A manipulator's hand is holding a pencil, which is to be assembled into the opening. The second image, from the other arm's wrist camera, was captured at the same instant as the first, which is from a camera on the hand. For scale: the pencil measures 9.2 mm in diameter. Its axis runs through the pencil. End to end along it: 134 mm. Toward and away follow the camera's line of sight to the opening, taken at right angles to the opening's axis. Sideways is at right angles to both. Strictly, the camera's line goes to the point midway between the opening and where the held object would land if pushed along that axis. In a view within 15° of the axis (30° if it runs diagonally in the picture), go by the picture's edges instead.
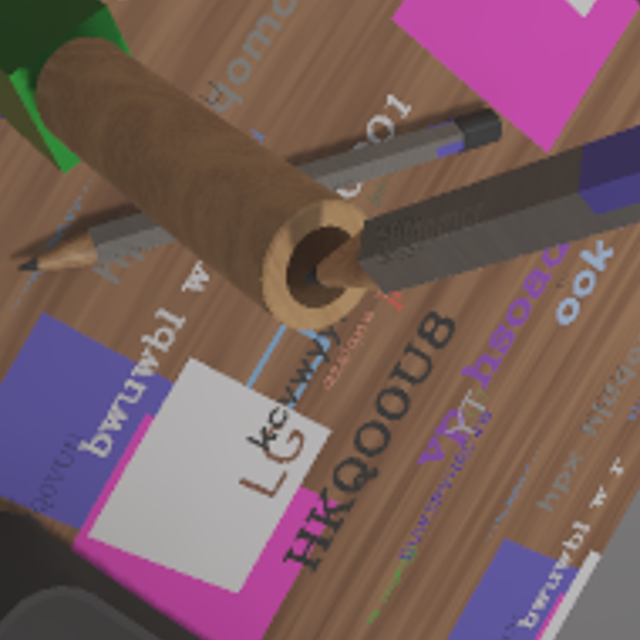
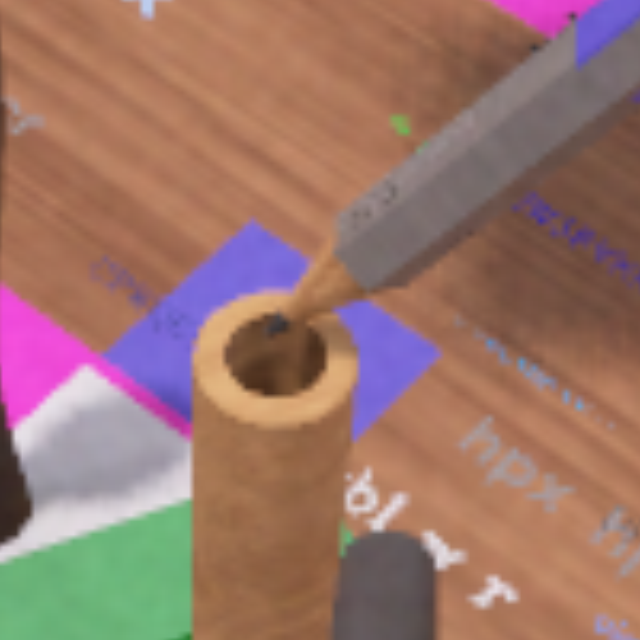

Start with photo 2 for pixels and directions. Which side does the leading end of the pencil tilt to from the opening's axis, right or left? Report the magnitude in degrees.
Left, 32°
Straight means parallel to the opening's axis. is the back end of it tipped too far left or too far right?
right
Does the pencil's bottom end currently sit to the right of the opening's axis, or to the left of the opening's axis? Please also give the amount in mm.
Left, 0.8 mm
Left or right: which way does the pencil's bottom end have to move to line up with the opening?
Right
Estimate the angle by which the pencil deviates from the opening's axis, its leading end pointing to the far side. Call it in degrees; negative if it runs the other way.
4
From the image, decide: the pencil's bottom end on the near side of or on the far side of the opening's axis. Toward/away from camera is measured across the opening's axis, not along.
Far side
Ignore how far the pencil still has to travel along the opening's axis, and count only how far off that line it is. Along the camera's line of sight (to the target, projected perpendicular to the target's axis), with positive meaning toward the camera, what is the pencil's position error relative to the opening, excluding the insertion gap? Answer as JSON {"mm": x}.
{"mm": -2.6}
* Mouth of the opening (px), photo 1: (322, 267)
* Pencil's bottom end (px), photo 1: (306, 279)
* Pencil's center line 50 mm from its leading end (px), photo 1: (592, 190)
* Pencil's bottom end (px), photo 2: (269, 331)
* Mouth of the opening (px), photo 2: (276, 355)
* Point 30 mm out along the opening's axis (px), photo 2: (286, 157)
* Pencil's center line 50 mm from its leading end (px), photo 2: (590, 77)
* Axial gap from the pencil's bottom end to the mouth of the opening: 0.4 mm
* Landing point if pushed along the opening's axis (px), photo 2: (268, 334)
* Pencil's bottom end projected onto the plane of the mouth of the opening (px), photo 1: (304, 278)
